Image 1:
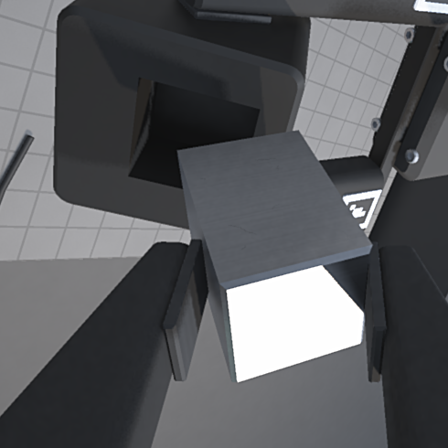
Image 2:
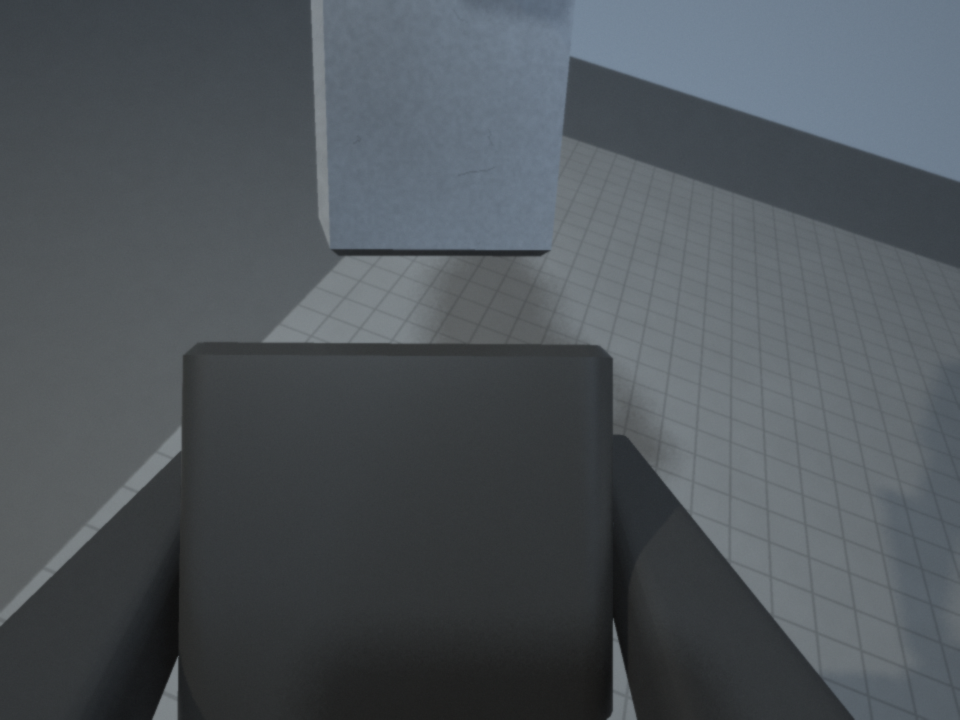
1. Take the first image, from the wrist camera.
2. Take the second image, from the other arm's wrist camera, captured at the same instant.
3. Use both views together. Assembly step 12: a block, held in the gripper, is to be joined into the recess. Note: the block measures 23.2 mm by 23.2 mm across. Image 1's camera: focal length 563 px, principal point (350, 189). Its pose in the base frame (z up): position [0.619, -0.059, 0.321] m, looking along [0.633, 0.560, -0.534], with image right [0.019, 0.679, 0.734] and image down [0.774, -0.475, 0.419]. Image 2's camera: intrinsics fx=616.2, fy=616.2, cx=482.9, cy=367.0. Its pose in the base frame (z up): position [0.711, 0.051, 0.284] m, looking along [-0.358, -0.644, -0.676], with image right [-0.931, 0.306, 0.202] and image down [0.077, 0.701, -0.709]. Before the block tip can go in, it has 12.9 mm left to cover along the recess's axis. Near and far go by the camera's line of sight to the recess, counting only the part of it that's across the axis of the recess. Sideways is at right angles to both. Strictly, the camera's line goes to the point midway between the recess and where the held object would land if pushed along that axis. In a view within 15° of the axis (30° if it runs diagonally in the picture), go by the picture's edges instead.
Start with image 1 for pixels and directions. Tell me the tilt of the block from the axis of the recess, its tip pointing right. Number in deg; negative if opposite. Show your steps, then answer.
Tip at (242, 186)
30 mm back along its center line: (288, 291)
If it were straight, that would be at (217, 292)
The difference has a component of 68.2 px right
At about 6.2 px/mm, that's 68.2 / 6.2 = 11.0 mm
Its tail end leans asin(11.0 / 30) = 22° that way, so its tip points left
So: -22
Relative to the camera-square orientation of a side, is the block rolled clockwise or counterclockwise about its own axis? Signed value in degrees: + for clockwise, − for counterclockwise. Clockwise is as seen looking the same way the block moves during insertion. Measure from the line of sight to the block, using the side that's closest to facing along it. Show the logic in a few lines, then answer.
Across its tip, its midline runs from (188, 197) to (293, 176)
Square to the camera, that would run from (192, 207) to (291, 165)
So it's rolled about 15° clockwise
So: 15
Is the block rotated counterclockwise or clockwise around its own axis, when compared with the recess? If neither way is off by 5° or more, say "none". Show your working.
Across its tip, its midline runs from (188, 197) to (293, 176)
Matched to the recess, that would run from (188, 185) to (292, 187)
So it's rolled about 15° counterclockwise
So: counterclockwise
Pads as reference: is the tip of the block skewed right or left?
left
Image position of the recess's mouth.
(191, 144)
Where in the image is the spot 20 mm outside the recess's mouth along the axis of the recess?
(169, 196)
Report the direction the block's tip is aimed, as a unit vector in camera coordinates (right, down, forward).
[-0.39, -0.58, 0.72]
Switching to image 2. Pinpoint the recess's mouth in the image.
(419, 351)
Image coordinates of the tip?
(423, 239)
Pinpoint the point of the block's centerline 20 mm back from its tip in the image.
(427, 53)
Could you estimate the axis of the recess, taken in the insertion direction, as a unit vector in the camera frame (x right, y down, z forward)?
[0.00, 1.00, -0.02]
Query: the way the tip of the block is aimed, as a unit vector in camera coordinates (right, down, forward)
[-0.06, 0.94, 0.35]
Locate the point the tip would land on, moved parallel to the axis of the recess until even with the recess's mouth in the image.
(423, 346)
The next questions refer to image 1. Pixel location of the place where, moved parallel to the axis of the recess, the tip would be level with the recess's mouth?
(250, 153)
